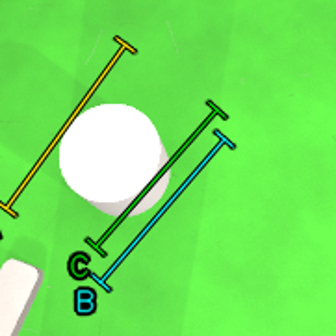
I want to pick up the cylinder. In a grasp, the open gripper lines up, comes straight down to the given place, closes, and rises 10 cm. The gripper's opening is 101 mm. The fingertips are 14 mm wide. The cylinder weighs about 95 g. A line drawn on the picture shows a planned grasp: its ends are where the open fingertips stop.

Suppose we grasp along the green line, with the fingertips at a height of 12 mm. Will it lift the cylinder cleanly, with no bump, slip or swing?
Yes.
